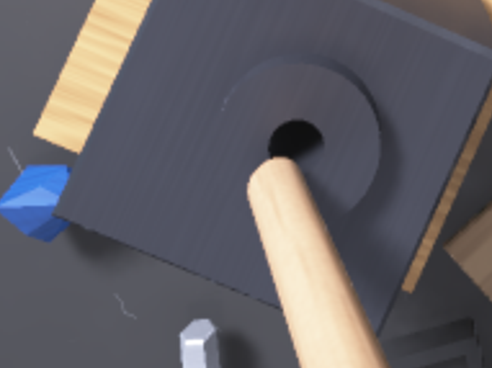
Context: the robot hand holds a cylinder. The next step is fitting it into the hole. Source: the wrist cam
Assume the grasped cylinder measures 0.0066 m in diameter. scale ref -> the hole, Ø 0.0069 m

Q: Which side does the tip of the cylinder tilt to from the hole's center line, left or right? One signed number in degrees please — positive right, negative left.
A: -19

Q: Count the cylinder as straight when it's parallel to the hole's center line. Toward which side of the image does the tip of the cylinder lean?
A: Left

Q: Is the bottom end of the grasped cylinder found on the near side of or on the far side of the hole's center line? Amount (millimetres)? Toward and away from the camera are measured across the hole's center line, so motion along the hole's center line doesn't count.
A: 3.6 mm to the far side
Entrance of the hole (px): (296, 147)
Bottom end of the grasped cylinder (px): (275, 185)
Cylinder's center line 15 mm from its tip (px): (305, 263)
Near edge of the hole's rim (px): (302, 120)
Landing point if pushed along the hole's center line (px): (278, 173)
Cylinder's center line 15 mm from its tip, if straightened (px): (255, 270)
